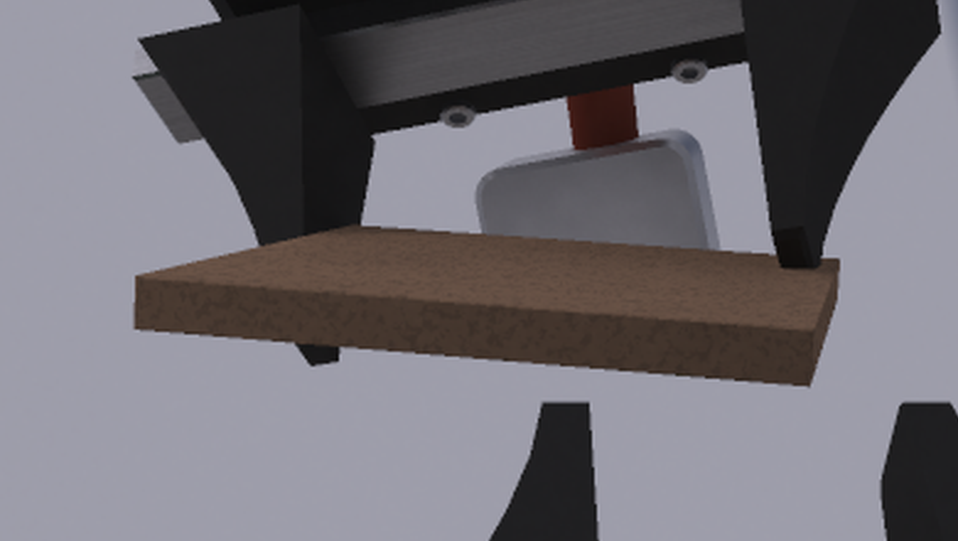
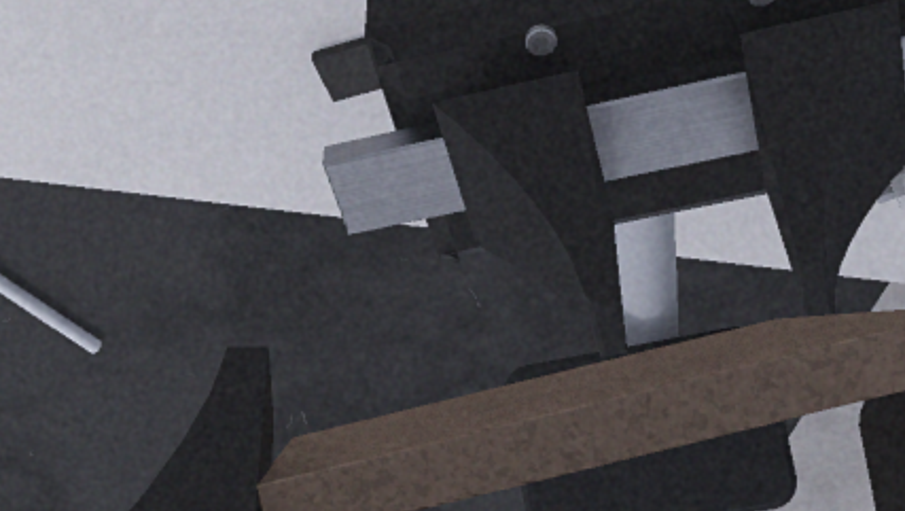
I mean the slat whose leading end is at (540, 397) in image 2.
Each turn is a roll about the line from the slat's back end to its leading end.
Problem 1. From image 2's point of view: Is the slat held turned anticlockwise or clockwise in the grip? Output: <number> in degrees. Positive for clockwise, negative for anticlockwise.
-13.7

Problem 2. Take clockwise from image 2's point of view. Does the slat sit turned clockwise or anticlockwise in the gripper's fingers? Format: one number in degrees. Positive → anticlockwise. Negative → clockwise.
13.7
